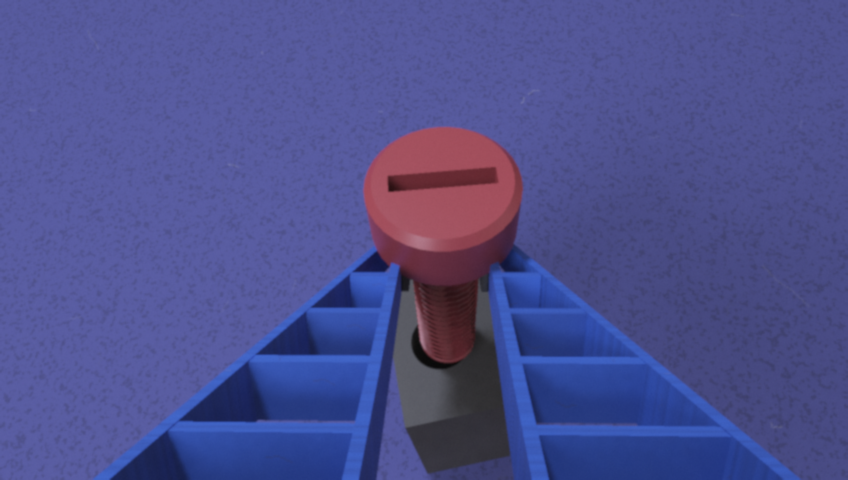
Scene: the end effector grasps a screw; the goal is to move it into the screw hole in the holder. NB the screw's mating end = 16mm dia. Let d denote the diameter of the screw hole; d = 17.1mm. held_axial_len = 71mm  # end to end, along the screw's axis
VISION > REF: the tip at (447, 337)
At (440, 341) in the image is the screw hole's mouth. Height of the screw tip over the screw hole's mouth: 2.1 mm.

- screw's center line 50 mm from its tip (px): (444, 241)
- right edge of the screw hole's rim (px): (469, 335)
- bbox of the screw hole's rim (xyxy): [411, 314, 469, 369]
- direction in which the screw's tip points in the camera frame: [0.05, 0.56, 0.83]
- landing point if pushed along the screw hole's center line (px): (448, 340)
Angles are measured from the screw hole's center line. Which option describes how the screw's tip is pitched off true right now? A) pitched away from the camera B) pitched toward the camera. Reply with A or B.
B
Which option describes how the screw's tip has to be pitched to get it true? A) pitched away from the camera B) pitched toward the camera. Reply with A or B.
A
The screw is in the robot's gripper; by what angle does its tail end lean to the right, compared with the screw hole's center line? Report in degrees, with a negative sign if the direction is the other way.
3
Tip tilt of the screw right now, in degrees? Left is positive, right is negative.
+3°
